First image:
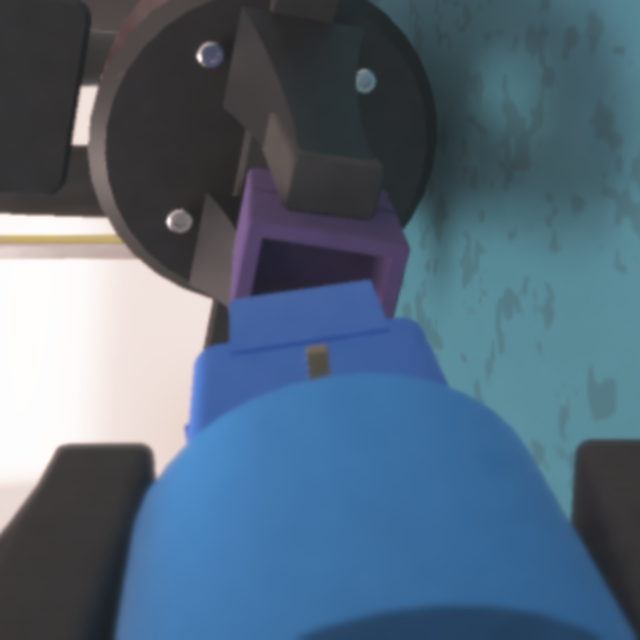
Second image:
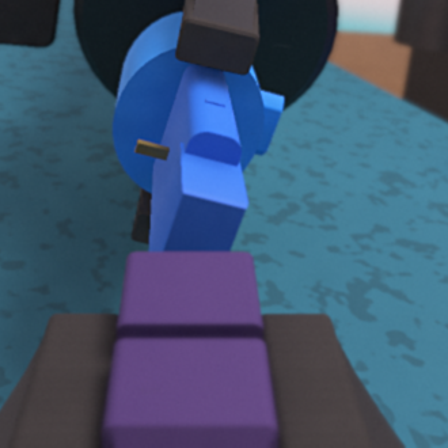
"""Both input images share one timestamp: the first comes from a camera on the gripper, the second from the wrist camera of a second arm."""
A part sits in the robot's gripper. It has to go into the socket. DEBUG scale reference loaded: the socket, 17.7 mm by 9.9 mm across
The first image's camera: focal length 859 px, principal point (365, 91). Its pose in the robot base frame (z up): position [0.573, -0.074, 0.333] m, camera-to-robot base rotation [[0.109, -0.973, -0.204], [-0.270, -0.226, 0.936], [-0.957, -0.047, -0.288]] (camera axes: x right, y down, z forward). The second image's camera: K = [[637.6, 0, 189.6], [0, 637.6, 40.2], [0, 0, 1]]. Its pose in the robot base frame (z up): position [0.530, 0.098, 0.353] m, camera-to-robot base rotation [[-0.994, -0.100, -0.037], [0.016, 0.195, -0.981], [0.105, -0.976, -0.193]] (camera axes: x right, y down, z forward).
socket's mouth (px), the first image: (320, 281)
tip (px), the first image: (304, 323)
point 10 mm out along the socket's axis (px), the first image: (325, 316)
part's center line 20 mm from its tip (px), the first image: (321, 414)
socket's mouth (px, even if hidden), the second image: (190, 326)
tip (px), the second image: (196, 251)
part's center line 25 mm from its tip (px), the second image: (190, 159)
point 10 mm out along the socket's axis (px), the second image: (190, 269)
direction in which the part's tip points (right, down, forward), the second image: [0.03, 0.32, -0.95]
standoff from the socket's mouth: 10.7 mm
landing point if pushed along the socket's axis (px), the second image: (197, 309)
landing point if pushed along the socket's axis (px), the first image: (300, 285)
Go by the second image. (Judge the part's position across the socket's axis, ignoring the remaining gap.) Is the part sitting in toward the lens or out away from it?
in
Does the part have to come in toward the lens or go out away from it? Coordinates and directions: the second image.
out
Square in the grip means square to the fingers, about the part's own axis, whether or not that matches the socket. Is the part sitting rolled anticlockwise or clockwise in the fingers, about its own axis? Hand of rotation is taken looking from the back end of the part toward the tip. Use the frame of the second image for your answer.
anticlockwise
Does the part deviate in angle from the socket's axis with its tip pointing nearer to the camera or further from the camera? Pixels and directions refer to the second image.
nearer
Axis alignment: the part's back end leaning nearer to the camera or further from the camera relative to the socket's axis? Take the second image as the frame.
further
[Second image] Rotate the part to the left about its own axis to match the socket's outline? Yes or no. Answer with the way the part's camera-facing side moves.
yes
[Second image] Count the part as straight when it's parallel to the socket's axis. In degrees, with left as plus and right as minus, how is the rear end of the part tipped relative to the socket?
+1.8°
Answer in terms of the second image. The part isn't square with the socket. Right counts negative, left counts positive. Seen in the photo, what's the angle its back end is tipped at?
1.8°
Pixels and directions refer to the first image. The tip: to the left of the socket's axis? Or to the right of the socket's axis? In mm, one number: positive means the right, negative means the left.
-2.7
